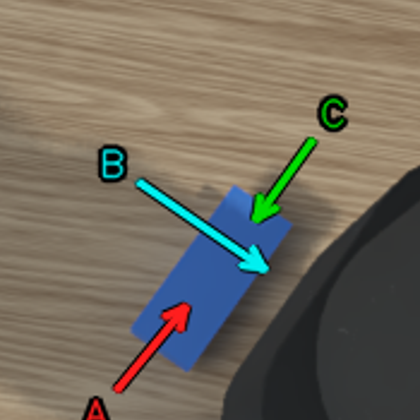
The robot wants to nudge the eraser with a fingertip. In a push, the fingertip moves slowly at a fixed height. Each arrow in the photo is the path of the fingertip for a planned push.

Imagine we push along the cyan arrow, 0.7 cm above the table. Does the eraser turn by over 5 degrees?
Yes

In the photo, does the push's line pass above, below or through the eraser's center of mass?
Above it

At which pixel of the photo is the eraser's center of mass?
(210, 279)

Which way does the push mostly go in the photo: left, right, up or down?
right

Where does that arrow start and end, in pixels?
From (140, 183) to (263, 268)
